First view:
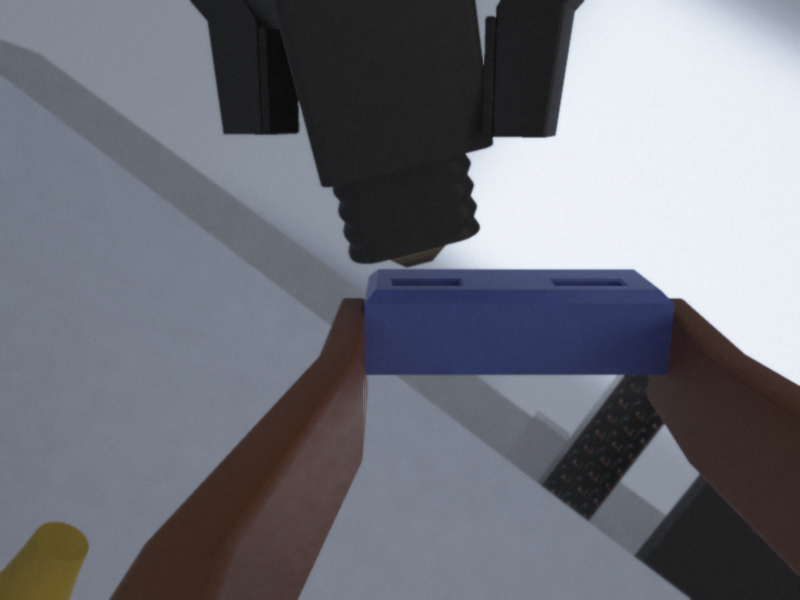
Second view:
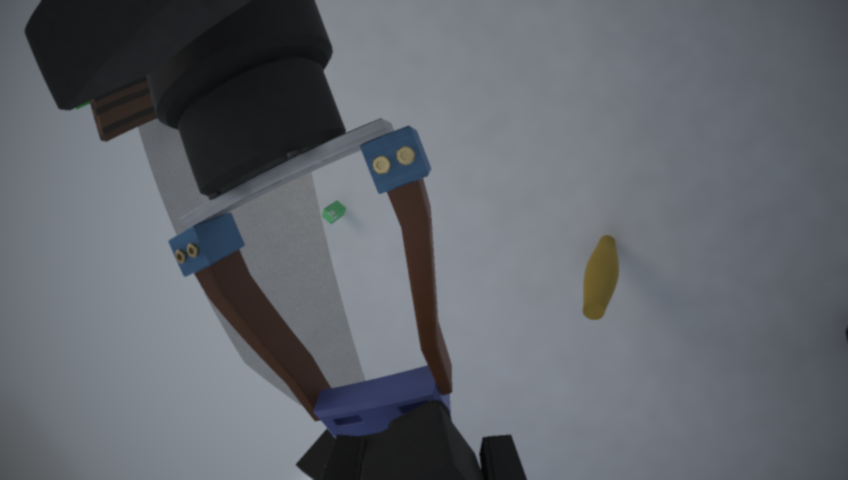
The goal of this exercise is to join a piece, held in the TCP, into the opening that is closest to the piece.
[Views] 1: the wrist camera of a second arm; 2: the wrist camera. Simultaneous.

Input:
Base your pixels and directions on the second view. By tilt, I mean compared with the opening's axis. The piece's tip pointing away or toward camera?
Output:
away
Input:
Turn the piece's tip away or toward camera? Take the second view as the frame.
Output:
toward
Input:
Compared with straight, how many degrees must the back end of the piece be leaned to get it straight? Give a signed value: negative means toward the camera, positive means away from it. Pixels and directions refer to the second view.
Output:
+19°
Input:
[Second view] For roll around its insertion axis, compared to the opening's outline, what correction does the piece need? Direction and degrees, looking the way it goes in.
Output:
Clockwise 9°
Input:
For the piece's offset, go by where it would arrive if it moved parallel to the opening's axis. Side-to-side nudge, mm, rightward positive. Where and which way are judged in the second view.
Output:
-1.5 mm
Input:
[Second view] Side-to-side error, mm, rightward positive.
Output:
1.5 mm
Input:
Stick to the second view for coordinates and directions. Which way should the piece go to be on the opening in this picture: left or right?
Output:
left
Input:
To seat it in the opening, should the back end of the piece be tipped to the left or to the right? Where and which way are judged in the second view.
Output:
left
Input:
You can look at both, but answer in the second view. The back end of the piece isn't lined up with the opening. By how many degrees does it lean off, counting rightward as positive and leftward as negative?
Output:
+4°
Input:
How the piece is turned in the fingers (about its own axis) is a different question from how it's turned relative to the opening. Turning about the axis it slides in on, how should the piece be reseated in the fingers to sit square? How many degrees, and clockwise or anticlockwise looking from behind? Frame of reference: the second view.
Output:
31 degrees clockwise
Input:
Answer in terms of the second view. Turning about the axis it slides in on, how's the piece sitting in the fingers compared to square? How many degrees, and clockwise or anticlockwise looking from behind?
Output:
31 degrees anticlockwise
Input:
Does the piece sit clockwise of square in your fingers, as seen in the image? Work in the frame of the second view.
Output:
No
